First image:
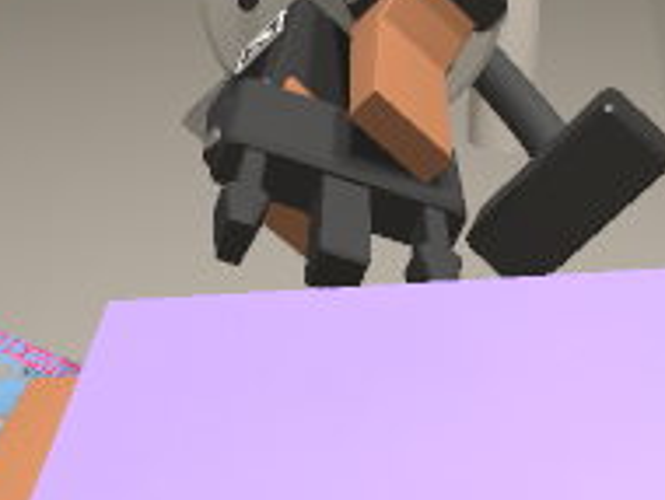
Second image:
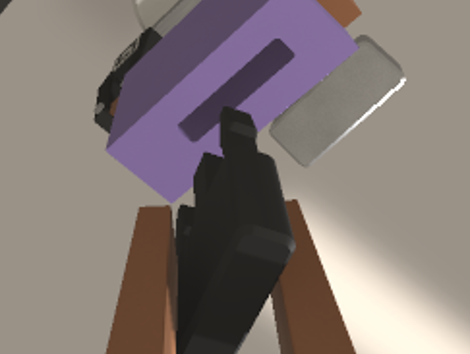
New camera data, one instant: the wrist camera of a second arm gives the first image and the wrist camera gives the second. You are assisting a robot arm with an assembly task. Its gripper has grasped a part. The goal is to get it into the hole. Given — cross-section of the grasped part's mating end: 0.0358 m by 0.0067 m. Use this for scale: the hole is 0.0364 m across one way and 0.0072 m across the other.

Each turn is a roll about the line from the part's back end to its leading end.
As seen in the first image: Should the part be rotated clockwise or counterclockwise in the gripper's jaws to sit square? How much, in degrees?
24° clockwise

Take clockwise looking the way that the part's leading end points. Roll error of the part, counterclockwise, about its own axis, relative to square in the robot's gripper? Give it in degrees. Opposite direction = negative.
-24

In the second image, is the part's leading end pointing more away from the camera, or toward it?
Away

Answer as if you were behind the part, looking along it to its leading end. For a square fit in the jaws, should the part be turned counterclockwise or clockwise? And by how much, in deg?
24° counterclockwise
